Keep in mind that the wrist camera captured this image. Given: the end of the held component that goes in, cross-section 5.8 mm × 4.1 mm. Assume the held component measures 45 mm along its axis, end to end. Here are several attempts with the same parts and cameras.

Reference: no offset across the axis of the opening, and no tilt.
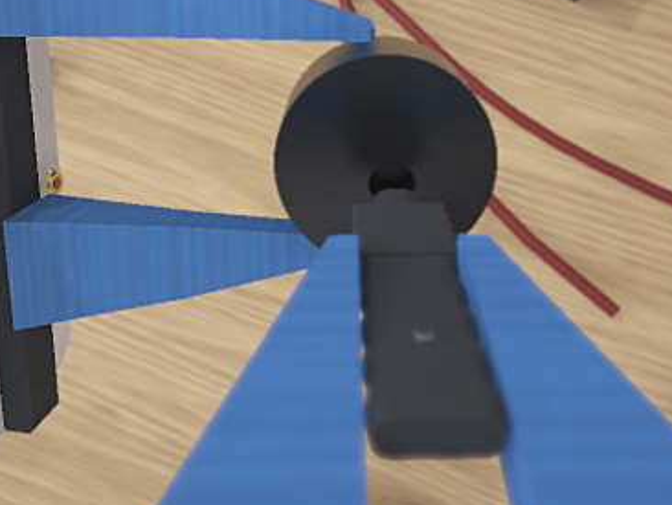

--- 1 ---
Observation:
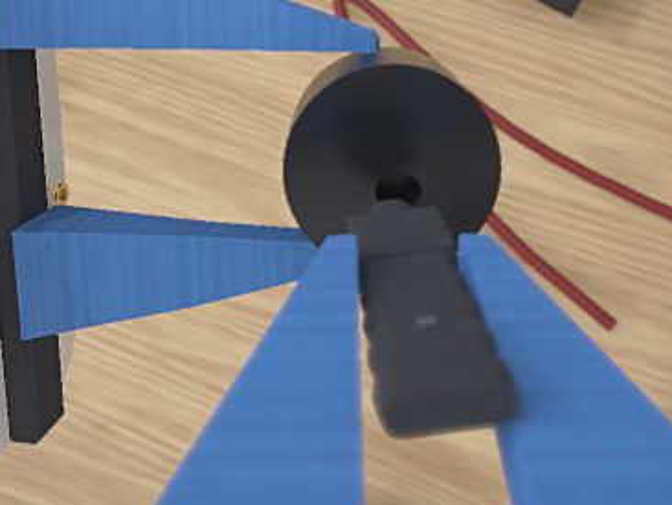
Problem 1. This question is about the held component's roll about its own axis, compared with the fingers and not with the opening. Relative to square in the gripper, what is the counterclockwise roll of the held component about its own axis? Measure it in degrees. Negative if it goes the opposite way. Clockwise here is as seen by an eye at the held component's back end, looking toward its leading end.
6
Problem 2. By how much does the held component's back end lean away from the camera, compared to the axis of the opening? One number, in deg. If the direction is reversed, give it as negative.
-3
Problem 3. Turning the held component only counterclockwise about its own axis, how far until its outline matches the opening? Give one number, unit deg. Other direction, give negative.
-6
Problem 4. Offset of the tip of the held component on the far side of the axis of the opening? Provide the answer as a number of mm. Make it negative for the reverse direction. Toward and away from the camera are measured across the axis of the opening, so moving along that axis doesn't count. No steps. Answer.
0
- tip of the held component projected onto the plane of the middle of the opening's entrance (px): [385, 191]

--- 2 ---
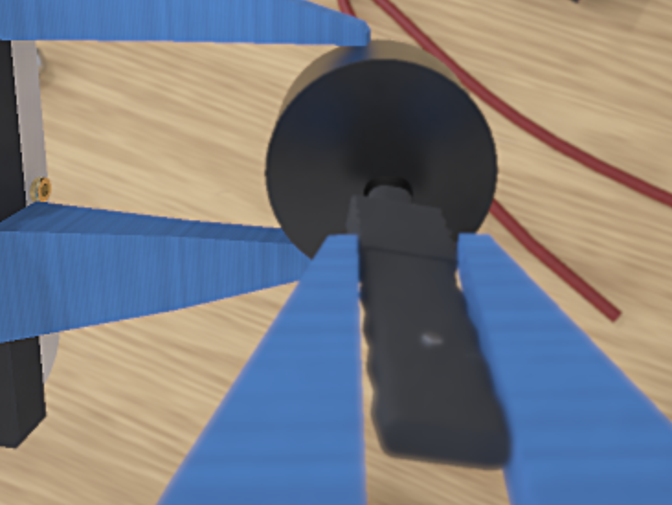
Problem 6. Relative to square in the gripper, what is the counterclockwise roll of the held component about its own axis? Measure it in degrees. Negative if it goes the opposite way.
-11
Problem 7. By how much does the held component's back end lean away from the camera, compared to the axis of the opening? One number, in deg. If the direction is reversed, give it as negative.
1
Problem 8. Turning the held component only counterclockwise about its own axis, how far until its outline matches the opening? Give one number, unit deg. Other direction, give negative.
11
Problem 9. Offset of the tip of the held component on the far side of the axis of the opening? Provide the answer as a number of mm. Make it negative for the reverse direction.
0
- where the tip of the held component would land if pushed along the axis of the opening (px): [388, 192]

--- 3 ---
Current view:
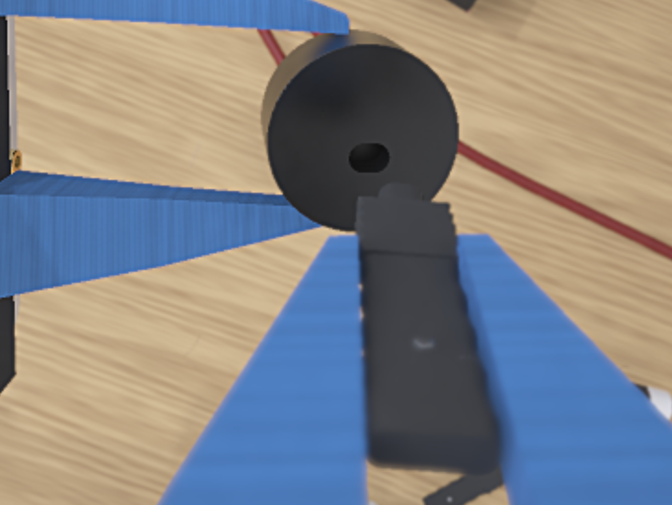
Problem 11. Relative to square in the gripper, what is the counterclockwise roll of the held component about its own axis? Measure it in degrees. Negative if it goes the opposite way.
-5
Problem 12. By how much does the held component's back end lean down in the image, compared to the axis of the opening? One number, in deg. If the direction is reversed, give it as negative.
2
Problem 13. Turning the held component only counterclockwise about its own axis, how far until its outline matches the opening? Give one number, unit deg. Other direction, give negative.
1
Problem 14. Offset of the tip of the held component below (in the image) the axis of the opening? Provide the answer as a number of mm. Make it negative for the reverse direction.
-2
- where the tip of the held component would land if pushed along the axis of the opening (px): [366, 146]

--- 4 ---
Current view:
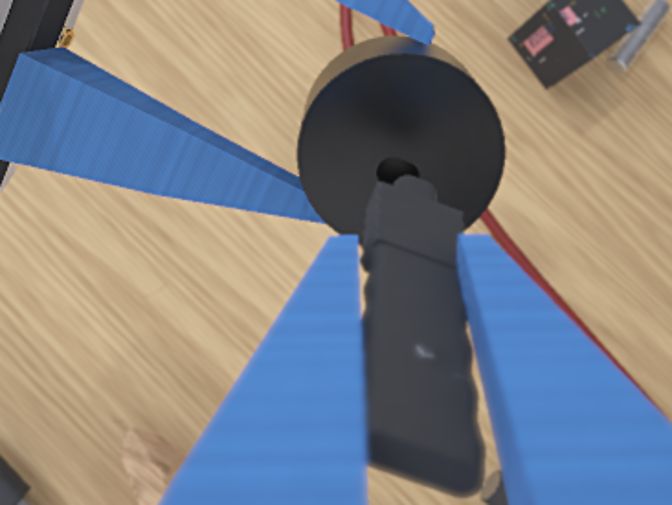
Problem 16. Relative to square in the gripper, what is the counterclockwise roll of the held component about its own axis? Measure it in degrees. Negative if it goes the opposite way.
-20
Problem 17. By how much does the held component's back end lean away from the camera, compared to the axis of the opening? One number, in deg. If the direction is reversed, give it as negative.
3
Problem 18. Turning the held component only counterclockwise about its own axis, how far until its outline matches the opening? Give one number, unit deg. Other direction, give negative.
-5
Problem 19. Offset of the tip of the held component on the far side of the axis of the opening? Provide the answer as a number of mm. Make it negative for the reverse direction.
-3
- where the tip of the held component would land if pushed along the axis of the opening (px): [405, 156]

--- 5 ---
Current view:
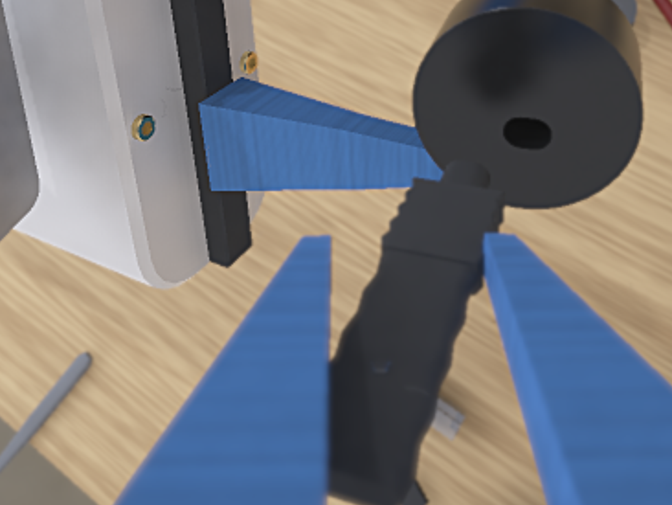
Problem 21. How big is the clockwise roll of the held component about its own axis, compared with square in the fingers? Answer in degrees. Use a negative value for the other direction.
-2
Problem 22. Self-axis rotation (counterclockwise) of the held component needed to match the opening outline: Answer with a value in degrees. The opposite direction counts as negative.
0
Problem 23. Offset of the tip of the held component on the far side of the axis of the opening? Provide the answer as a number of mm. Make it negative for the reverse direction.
1
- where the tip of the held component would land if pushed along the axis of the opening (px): [483, 130]
